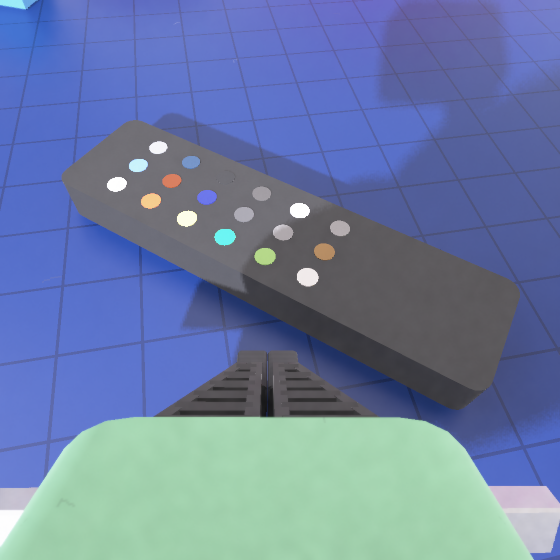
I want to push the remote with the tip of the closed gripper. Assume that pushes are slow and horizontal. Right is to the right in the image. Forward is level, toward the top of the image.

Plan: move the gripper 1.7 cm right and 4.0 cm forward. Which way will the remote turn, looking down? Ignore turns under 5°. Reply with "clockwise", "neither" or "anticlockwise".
anticlockwise
